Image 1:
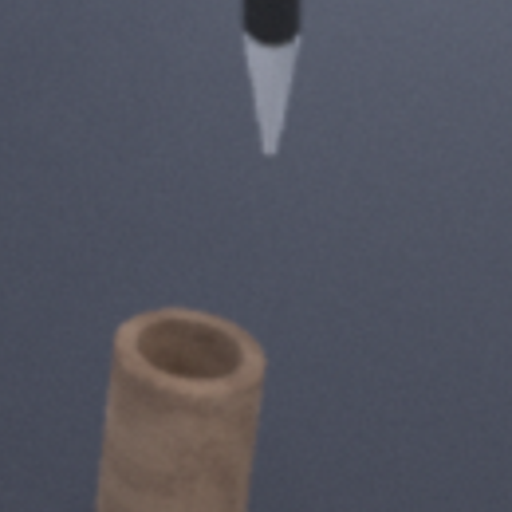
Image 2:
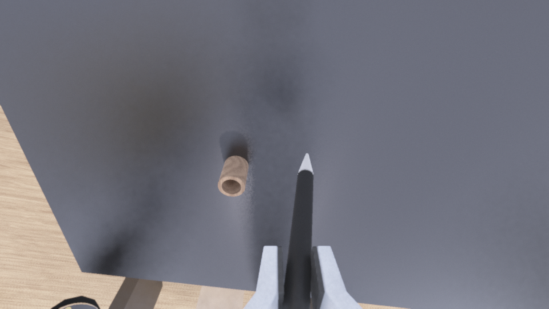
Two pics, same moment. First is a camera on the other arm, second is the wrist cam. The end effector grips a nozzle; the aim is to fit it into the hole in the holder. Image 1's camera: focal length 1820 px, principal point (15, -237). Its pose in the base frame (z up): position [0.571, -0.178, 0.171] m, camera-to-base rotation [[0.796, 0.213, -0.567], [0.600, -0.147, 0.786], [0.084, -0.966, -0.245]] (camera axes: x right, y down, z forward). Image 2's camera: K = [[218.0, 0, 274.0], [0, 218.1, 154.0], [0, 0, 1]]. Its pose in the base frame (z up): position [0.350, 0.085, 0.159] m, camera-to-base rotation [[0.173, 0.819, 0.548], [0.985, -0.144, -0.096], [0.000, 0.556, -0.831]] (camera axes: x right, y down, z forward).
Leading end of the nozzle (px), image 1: (270, 151)
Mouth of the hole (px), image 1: (189, 348)
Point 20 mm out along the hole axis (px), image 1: (205, 223)
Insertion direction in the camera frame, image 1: [-0.08, 0.97, 0.24]
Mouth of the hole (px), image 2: (231, 187)
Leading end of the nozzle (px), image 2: (307, 154)
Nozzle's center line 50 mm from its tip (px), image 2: (303, 206)
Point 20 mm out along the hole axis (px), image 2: (226, 205)
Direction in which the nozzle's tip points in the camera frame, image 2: [0.16, -0.54, 0.82]
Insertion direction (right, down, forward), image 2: [0.00, -0.56, 0.83]
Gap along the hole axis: 2 mm
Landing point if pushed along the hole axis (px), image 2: (306, 153)
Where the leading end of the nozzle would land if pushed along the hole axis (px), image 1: (269, 159)
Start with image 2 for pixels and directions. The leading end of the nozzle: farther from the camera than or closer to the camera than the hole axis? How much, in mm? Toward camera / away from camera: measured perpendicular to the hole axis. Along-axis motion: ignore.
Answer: Closer, 35 mm
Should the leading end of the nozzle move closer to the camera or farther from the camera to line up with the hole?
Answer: Farther
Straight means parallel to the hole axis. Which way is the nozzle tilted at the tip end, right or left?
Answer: Right
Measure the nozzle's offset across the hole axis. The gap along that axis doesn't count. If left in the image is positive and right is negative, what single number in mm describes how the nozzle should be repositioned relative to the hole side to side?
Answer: +56 mm
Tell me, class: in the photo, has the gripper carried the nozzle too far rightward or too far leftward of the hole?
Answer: It has carried it too far rightward.
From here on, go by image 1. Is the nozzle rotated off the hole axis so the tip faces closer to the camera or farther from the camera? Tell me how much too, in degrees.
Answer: Farther, 7°
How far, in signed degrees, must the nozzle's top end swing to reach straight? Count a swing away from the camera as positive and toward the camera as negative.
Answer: +7°
